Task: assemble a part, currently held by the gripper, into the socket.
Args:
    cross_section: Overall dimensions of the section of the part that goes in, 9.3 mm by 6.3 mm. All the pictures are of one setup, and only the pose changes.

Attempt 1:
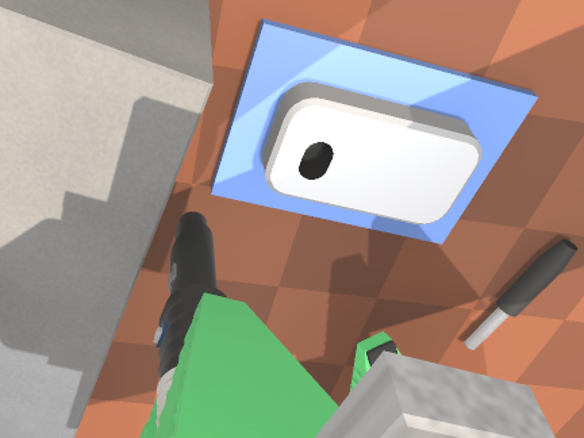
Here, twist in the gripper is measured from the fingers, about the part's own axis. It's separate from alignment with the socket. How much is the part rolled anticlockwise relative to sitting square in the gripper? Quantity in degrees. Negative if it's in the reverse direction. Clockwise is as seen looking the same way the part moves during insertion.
0
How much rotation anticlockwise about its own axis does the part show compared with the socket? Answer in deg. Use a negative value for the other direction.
-4
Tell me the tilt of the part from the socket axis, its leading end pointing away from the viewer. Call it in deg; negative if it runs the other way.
-1
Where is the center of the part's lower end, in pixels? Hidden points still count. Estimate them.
(190, 227)
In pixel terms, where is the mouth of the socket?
(316, 161)

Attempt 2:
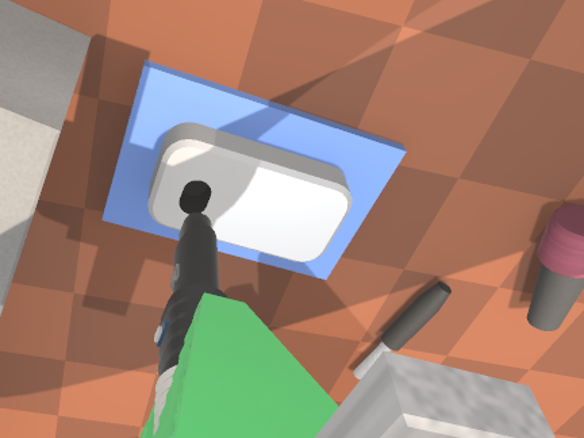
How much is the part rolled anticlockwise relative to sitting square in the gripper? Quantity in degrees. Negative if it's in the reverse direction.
0
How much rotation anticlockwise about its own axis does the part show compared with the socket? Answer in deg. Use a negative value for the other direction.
0
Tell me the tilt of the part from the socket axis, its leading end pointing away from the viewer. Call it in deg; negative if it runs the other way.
0
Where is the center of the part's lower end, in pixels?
(195, 228)
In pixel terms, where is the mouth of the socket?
(195, 197)

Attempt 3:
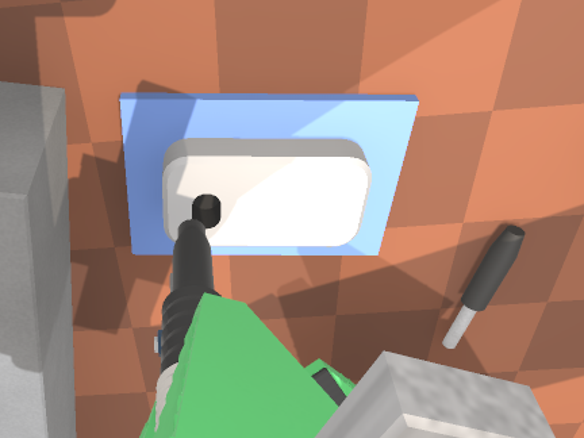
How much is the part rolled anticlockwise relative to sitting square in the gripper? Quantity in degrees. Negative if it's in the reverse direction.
19
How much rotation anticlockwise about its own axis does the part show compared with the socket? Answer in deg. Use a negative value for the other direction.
1
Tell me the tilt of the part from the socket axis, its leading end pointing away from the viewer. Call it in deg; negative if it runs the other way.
3
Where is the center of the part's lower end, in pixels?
(191, 235)
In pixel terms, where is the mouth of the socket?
(206, 211)

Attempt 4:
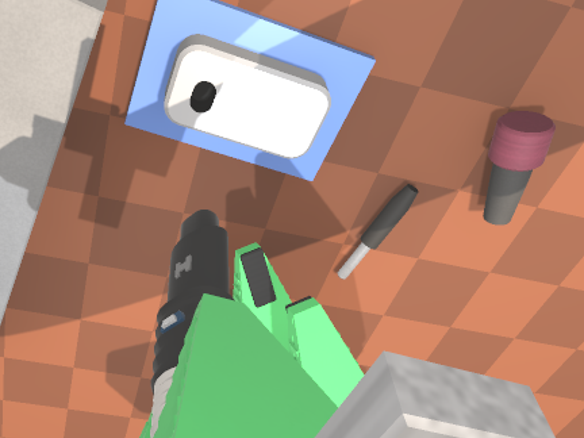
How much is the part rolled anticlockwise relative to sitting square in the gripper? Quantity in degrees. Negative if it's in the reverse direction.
-29
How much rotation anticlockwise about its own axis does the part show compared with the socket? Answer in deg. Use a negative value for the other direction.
-29
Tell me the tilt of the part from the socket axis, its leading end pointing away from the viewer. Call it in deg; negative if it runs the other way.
-2
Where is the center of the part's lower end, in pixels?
(199, 223)
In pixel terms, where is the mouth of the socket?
(202, 97)

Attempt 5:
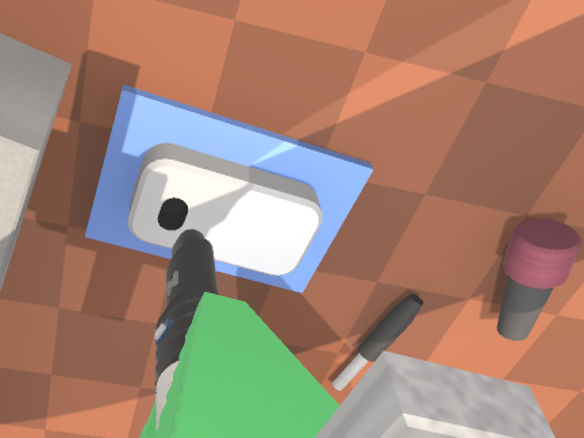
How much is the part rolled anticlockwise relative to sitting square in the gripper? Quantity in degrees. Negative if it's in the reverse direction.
-12
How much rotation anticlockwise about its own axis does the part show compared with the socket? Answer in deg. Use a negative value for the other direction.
-12
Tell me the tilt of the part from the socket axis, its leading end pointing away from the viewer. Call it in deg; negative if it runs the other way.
4
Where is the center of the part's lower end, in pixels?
(188, 245)
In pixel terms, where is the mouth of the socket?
(172, 214)

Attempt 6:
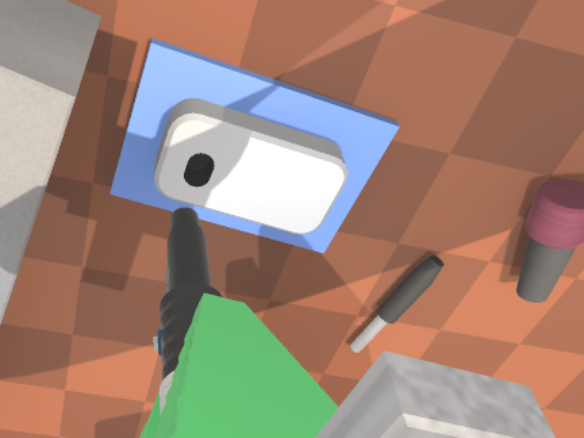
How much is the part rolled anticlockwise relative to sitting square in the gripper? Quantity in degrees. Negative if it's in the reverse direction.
19
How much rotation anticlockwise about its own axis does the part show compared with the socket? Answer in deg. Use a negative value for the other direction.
19
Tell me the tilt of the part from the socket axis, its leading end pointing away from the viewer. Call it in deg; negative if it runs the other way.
-2
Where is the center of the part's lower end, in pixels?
(184, 223)
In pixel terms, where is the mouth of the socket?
(199, 170)
